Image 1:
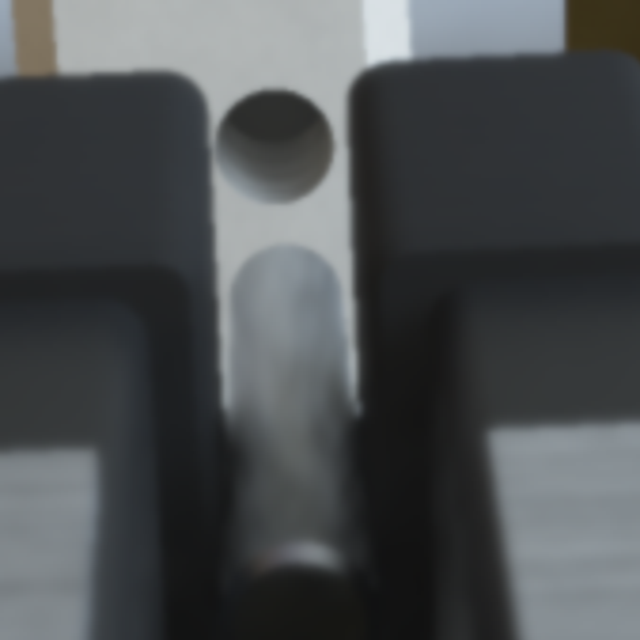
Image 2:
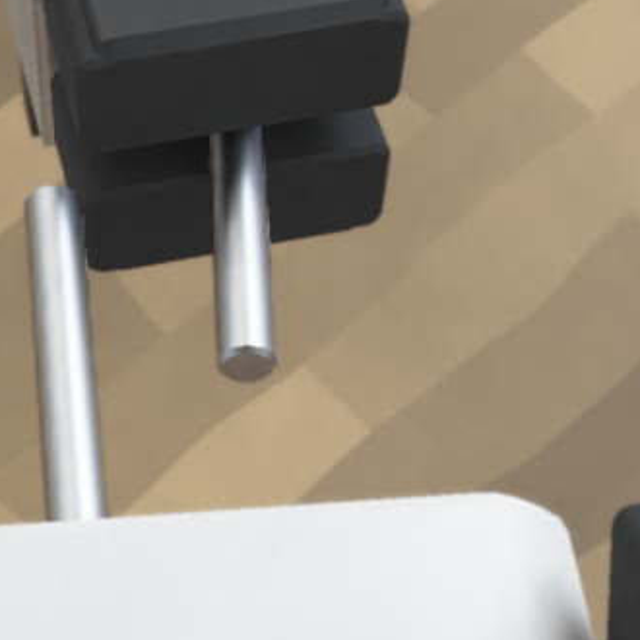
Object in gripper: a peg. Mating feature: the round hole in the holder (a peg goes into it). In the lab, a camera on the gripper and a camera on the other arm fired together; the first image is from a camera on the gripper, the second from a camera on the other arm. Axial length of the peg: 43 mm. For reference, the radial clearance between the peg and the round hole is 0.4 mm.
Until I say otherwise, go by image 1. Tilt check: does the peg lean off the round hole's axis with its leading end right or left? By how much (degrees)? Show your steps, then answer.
Leading end at [286, 297]
30 mm back along its center line: [294, 500]
If it were straight, that would be at [298, 573]
The difference has a component of 3.5 px left
At about 32.12 px/mm, that's 3.5 / 32.12 = 0.1 mm
Its rear end leans asin(0.1 / 30) = 0° that way
=> 0°

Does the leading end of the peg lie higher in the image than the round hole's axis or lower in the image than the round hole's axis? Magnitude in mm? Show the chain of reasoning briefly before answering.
Leading end at [286, 297], round hole at [274, 147]
Gap along the axis ≈ 14.5 mm
Pushed straight in, it lands at [281, 201]
Its miss has a component of 55.0 px down in the image
Scale that way ≈ 22.35 px/mm
Offset = 55.0 / 22.35 = 2.5 mm
=> Lower, 2.5 mm

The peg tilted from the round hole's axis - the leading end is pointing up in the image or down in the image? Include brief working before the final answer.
Leading end at [286, 297]
30 mm back along its center line: [294, 500]
If it were straight, that would be at [298, 573]
The difference has a component of 71.5 px up in the image
At about 30.49 px/mm, that's 71.5 / 30.49 = 2.3 mm
Its rear end leans asin(2.3 / 30) = 4° that way, so its leading end points down in the image
=> Down

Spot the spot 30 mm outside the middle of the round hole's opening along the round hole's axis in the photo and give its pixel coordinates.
[282, 356]

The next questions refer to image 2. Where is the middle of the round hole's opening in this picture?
[307, 537]

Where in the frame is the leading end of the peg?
[247, 368]

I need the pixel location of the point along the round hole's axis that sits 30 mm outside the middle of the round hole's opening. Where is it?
[255, 206]

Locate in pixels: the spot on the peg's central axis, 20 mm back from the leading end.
[237, 162]

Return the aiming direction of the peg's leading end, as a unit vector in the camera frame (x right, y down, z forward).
[0.02, 0.84, -0.54]

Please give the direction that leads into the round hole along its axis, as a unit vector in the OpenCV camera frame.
[0.10, 0.84, -0.54]

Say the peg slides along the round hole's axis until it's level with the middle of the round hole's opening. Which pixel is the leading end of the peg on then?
[272, 538]

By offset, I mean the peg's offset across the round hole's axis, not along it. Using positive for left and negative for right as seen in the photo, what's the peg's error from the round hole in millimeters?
+2.4 mm

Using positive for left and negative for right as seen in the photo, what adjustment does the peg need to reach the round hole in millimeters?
-2.4 mm

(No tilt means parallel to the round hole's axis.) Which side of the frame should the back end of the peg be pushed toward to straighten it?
Left
